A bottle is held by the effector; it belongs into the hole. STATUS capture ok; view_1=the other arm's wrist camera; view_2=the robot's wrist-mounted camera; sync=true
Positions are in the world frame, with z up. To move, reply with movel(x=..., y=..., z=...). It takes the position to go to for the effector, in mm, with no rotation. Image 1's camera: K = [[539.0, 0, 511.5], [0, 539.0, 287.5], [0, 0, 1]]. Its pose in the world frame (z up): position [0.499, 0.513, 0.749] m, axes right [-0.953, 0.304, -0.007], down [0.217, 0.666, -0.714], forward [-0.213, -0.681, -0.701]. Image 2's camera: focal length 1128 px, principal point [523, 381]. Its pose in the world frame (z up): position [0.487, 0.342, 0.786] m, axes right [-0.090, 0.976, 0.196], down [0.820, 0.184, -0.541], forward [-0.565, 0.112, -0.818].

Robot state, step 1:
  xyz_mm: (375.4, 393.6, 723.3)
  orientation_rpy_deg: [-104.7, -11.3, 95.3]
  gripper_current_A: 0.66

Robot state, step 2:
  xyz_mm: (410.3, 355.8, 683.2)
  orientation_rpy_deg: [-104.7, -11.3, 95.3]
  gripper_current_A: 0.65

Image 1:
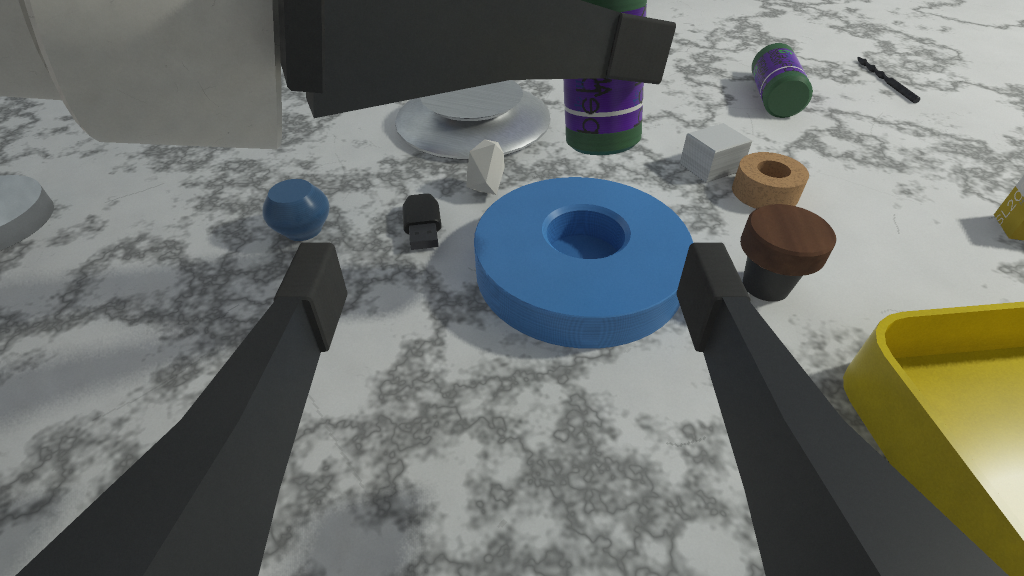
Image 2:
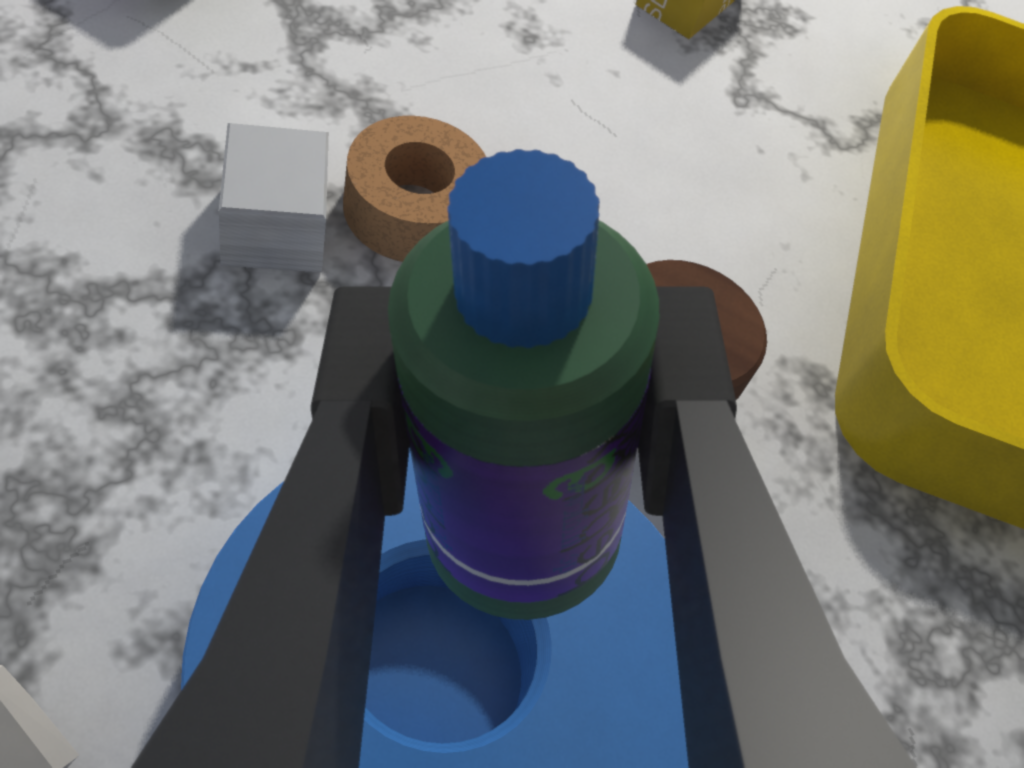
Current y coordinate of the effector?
355.8 mm
